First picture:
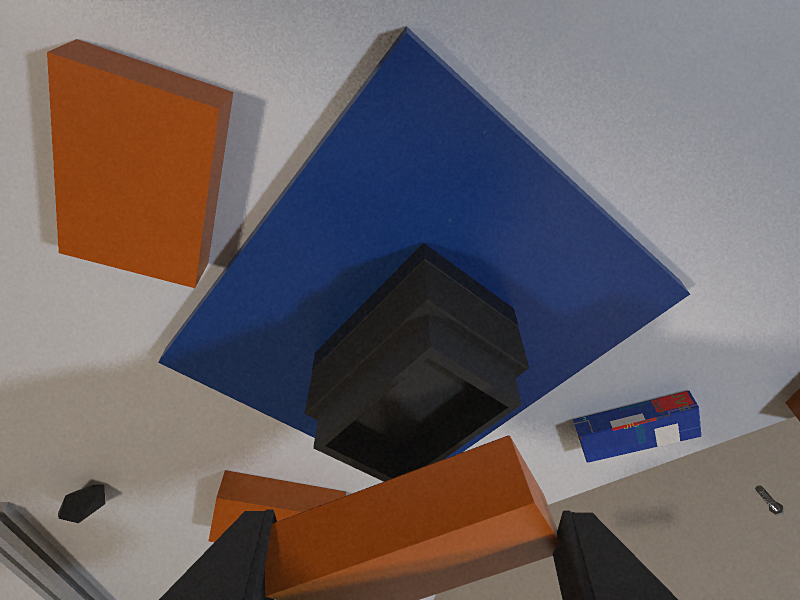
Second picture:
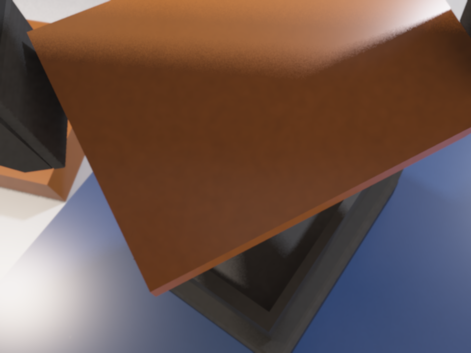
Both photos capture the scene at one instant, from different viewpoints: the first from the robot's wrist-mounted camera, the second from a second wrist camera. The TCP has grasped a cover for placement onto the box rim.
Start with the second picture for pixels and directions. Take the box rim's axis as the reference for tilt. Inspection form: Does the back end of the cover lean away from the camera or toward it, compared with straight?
The back end leans 9° toward the camera.

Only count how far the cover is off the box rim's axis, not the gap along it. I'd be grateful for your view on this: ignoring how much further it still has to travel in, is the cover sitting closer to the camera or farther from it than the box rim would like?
farther

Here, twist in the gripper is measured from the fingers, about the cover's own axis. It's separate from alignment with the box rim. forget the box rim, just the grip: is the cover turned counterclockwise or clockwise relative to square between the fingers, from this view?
counterclockwise

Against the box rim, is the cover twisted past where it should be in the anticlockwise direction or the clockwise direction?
clockwise

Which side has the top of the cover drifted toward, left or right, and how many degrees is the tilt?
Right, 11°

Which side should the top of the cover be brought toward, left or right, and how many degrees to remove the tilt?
Left, 11°
